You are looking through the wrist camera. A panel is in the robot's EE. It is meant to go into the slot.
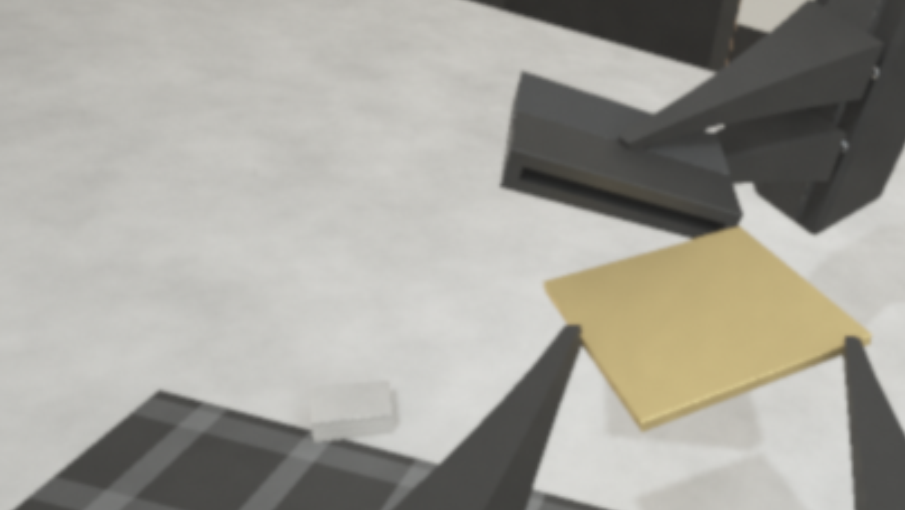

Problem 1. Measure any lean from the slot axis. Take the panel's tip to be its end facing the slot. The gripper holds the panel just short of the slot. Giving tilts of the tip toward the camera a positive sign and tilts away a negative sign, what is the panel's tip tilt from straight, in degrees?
-2°

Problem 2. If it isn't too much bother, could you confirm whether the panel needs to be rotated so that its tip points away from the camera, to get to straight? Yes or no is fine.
No

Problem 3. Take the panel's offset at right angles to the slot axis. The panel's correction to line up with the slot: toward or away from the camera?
Toward

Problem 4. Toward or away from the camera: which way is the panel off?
Away from the camera

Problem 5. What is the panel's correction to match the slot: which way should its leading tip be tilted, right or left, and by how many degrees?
Right, 21 degrees

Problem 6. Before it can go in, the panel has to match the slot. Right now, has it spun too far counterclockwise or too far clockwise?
counterclockwise

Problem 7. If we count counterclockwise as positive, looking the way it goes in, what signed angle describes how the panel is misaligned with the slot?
22°
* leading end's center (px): [647, 256]
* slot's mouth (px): [627, 202]
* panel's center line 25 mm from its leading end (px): [689, 301]
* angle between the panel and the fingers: 34 degrees
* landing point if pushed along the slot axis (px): [643, 225]
